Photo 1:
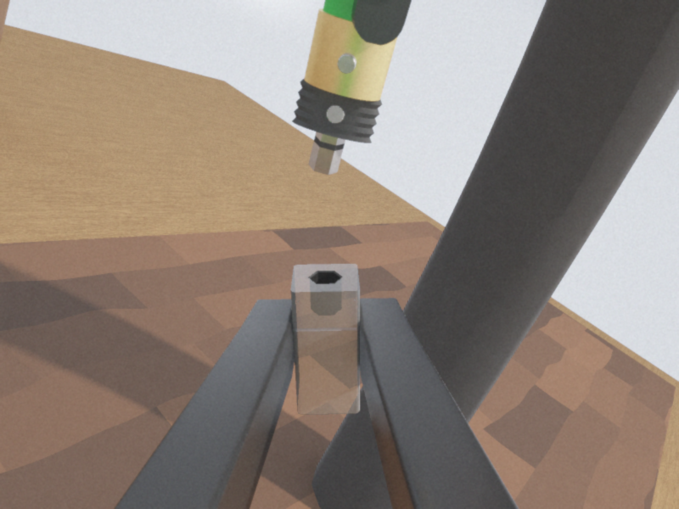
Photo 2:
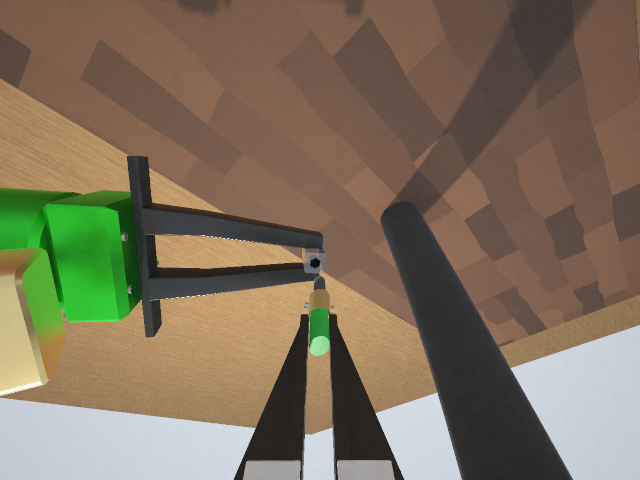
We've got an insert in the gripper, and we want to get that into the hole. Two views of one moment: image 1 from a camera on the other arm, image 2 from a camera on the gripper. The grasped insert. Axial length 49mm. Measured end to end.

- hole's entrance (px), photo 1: (325, 277)
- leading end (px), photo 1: (322, 168)
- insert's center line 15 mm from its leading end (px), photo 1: (339, 101)
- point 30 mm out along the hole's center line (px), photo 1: (322, 152)
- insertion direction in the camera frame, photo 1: [0.01, 0.91, 0.41]
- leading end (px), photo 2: (319, 279)
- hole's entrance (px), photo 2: (315, 263)
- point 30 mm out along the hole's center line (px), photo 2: (320, 281)
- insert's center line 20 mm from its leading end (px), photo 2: (319, 302)
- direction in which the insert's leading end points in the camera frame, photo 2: [0.00, -0.52, 0.86]
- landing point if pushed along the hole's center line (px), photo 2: (314, 263)
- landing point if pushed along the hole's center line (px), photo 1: (325, 277)
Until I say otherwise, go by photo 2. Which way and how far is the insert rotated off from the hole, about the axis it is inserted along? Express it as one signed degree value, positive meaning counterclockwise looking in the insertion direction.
-6°
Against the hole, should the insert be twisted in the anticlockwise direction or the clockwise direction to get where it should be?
anticlockwise
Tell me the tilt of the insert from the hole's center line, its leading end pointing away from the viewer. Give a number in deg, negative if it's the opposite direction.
-12
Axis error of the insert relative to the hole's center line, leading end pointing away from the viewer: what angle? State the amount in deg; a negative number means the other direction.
-12
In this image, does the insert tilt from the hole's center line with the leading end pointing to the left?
no
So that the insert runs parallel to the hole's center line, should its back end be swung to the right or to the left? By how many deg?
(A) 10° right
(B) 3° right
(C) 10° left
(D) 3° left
A
